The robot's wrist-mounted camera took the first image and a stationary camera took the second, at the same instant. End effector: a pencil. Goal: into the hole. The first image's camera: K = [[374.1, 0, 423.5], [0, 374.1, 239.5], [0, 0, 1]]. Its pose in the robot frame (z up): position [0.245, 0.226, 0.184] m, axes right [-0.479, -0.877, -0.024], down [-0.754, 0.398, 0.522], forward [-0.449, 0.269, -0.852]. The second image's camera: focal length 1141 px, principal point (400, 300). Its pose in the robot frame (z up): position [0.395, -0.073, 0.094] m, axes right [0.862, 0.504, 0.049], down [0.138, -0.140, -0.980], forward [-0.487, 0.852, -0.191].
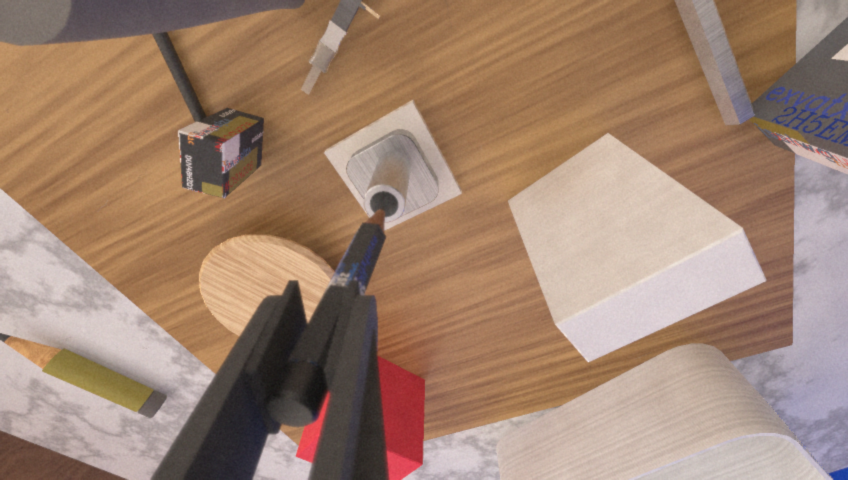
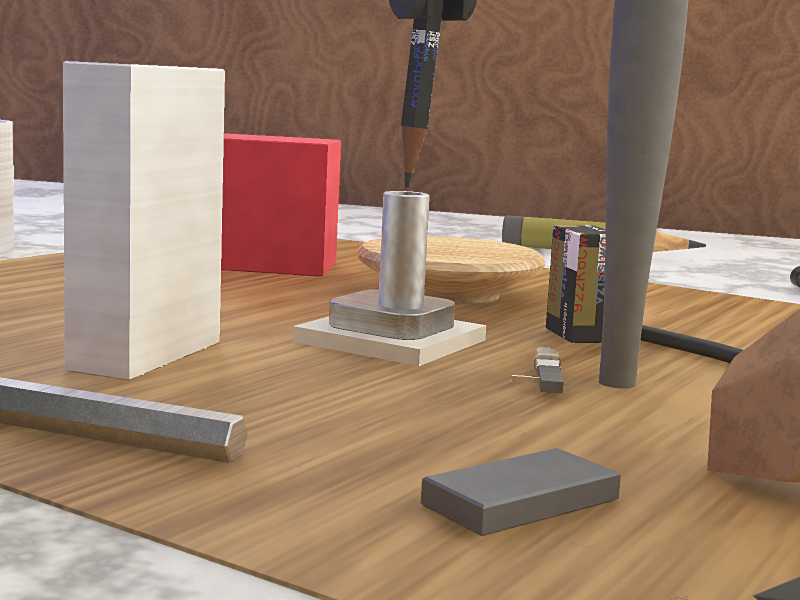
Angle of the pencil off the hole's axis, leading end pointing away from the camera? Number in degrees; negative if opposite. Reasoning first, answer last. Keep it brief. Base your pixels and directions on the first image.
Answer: Leading end at (383, 207)
50 mm back along its center line: (345, 290)
If it were straight, that would be at (361, 291)
The difference has a component of 4.1 px away from the camera
At about 2.88 px/mm, that's 4.1 / 2.88 = 1.4 mm
Its back end leans asin(1.4 / 50) = 2° that way, so its leading end points toward the camera
Answer: -2
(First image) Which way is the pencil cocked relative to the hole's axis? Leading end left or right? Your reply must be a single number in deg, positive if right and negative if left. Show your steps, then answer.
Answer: Leading end at (383, 207)
50 mm back along its center line: (345, 290)
If it were straight, that would be at (361, 291)
The difference has a component of 15.9 px left
At about 3.79 px/mm, that's 15.9 / 3.79 = 4.2 mm
Its back end leans asin(4.2 / 50) = 5° that way, so its leading end points right
Answer: 5
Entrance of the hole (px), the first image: (384, 204)
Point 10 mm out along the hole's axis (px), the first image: (381, 216)
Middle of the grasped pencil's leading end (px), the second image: (406, 187)
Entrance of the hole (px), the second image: (406, 193)
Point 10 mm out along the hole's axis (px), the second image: (408, 164)
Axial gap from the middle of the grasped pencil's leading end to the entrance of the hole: 2.0 mm
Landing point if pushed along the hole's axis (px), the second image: (406, 193)
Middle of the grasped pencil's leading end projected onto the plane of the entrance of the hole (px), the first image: (384, 204)
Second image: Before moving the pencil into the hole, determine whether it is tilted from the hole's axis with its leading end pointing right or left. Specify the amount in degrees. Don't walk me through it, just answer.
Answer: Left, 4 degrees
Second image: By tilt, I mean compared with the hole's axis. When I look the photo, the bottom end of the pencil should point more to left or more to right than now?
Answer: right
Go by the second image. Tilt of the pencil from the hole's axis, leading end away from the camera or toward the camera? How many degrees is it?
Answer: Toward, 3 degrees
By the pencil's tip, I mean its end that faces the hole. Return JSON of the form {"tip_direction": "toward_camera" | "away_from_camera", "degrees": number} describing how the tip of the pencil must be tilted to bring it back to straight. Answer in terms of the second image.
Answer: {"tip_direction": "away_from_camera", "degrees": 3}
